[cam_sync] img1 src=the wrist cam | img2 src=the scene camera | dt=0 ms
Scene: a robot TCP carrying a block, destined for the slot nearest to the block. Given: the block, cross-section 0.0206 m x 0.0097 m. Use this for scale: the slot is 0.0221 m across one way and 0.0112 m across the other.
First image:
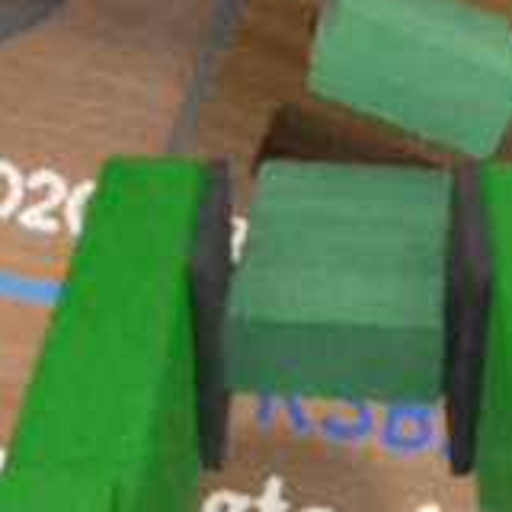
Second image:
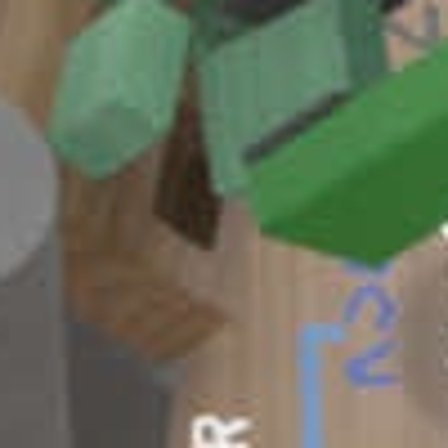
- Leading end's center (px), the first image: (354, 201)
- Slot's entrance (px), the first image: (348, 174)
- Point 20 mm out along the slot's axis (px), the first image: (341, 259)
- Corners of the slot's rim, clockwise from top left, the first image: (279, 99), (453, 169), (413, 245), (244, 179)
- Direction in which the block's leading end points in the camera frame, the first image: [0.08, -0.59, 0.80]
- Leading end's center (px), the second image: (228, 134)
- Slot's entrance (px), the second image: (193, 175)
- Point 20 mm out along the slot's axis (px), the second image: (282, 113)
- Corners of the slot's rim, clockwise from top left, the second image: (174, 95), (235, 135), (212, 256), (150, 216)
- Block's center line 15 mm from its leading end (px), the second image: (305, 93)
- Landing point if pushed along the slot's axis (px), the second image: (182, 166)
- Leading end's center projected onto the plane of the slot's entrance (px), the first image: (357, 161)
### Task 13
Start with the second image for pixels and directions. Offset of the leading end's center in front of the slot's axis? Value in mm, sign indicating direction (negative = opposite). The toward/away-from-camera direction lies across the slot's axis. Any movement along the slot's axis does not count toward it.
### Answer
1
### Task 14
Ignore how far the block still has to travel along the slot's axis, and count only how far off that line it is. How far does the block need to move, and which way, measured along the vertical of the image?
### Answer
2 mm toward the bottom
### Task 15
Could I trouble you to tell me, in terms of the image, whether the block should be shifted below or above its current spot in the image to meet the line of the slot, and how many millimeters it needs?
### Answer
Below, 2 mm
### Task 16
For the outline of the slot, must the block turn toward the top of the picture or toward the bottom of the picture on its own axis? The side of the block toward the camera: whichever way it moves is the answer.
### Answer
Up
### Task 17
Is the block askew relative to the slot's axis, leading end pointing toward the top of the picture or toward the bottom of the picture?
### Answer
Up
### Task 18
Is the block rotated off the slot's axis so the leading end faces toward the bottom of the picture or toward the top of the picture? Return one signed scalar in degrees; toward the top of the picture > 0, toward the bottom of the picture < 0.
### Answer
5
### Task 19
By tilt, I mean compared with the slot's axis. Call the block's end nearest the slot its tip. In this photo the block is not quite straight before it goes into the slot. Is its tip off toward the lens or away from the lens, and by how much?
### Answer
Toward the lens, 4°
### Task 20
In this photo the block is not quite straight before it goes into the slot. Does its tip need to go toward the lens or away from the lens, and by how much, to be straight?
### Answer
Away from the lens, 4°
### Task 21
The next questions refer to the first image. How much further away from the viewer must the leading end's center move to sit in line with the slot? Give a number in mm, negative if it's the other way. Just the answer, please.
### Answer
2
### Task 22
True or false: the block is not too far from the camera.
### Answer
True
